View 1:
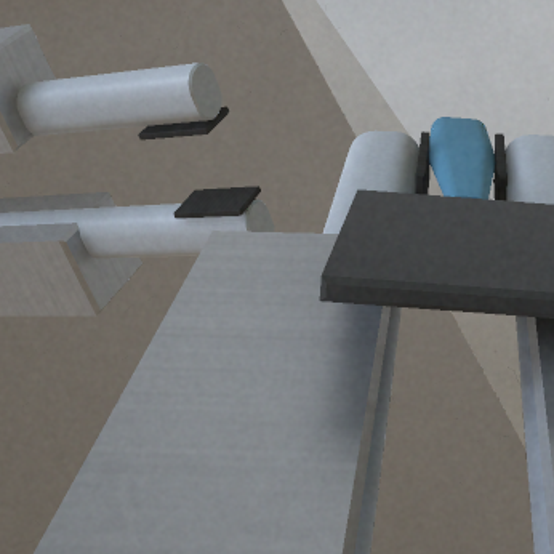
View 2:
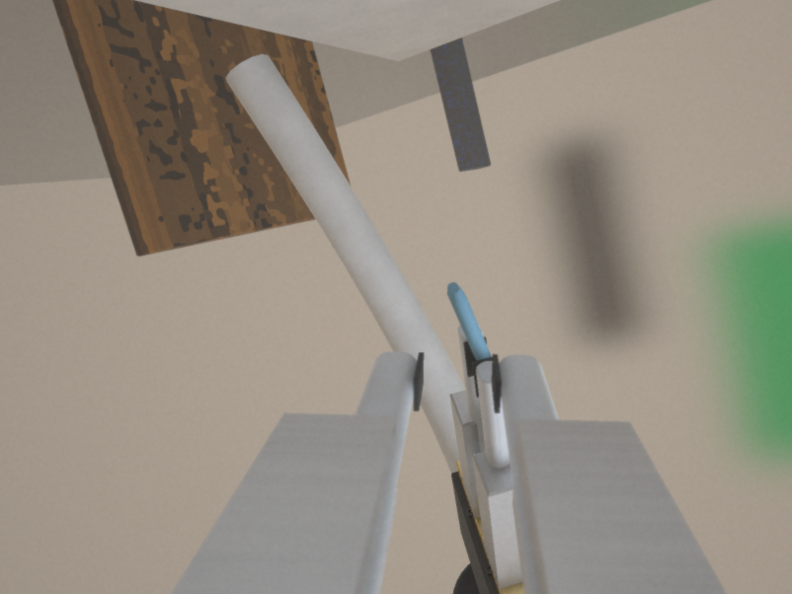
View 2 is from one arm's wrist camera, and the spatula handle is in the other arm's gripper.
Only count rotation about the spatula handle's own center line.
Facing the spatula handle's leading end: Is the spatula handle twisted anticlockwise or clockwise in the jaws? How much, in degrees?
anticlockwise, 3°
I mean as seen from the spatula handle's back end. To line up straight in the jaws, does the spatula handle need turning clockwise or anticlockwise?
anticlockwise
